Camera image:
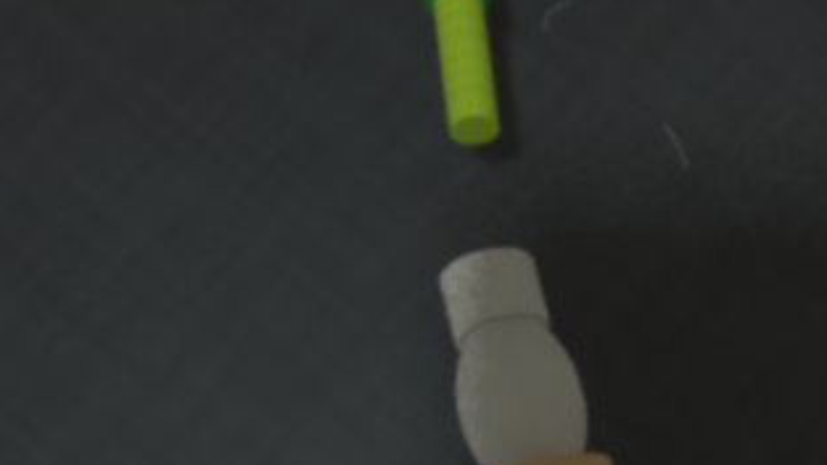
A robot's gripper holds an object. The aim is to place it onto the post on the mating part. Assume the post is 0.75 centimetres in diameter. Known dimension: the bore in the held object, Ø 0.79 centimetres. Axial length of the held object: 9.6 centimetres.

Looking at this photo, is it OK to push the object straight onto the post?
No. Swing the object's back end 7° left, pivoting on its leading end. Move the object 0.9 mm right and 9.4 mm to the far side. Then slide it straight on.
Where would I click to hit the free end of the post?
[474, 130]
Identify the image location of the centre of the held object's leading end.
[486, 270]
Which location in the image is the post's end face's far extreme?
[476, 143]
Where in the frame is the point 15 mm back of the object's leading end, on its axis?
[512, 369]
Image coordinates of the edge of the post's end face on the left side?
[449, 132]
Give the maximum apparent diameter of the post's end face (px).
50 px
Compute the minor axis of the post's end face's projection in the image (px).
28 px
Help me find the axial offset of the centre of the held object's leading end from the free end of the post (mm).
27.0 mm
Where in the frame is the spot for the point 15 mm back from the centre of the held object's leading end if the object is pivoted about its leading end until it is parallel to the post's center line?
[499, 371]
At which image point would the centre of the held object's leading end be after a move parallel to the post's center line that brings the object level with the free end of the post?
[463, 94]
